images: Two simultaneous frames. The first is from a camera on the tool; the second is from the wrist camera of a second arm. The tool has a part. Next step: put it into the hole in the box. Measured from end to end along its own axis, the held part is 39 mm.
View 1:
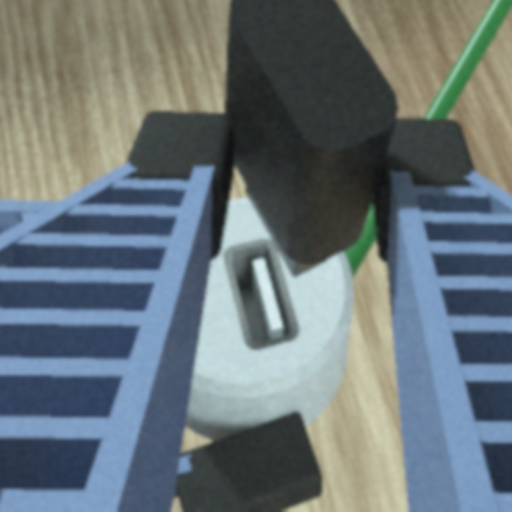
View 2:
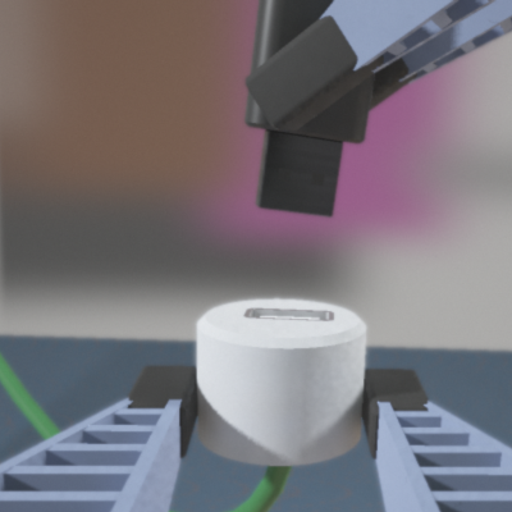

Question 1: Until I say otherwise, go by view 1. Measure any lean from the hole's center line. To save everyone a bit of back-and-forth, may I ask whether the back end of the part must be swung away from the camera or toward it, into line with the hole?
Away
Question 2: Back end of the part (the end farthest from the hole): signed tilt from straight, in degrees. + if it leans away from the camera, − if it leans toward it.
-6°
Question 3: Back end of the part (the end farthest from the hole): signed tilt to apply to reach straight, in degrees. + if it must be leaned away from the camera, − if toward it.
6°
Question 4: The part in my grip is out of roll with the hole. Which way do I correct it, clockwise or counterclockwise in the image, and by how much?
Clockwise, by 14°.
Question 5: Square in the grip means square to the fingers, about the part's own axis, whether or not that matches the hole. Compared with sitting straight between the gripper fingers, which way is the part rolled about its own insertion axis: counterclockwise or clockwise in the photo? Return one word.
counterclockwise
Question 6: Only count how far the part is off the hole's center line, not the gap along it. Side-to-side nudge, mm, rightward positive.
-3.0 mm
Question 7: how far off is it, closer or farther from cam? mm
farther, 0.7 mm
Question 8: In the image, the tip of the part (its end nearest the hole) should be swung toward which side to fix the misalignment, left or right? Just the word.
right
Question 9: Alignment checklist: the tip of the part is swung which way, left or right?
left
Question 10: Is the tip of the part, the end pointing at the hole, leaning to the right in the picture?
No
